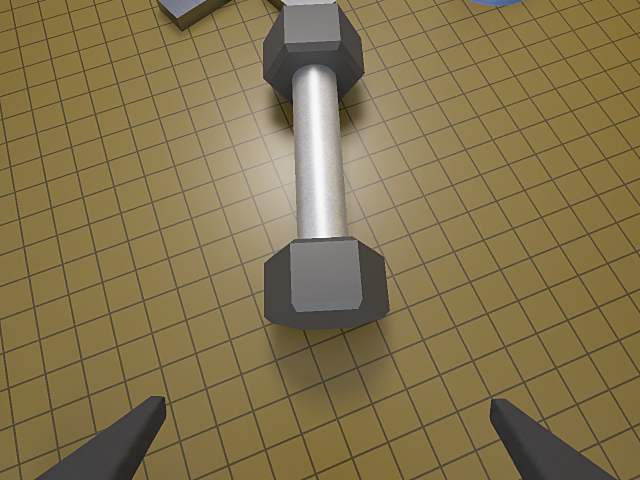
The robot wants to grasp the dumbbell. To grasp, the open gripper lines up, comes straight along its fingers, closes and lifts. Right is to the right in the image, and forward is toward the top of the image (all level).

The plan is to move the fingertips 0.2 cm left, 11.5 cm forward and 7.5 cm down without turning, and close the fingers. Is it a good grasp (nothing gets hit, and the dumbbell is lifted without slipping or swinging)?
Yes

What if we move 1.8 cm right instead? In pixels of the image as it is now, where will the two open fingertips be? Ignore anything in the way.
(237, 406) and (562, 408)

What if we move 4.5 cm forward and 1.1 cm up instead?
(173, 224) and (480, 225)

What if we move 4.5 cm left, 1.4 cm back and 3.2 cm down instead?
(47, 457) and (311, 459)
